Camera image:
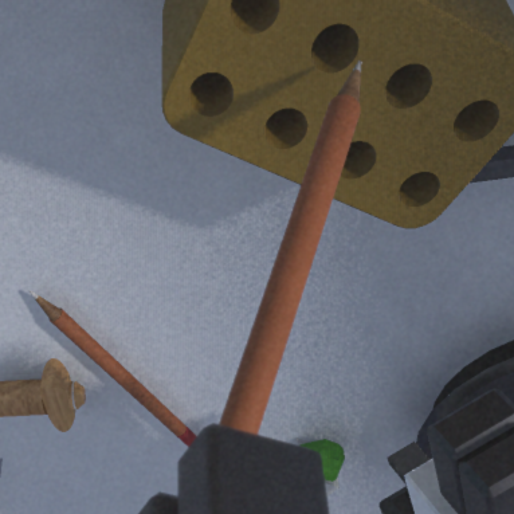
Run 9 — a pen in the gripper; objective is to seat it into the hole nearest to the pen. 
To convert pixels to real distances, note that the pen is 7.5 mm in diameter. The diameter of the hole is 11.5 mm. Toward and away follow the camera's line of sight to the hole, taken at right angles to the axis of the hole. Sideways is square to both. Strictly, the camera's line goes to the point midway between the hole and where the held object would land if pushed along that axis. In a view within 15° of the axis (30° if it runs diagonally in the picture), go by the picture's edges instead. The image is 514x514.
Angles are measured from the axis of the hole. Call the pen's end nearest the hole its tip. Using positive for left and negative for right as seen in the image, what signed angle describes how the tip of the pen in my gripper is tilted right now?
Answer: -21.0°

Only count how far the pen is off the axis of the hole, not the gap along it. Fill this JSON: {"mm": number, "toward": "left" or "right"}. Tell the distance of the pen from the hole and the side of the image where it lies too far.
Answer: {"mm": 4.6, "toward": "right"}
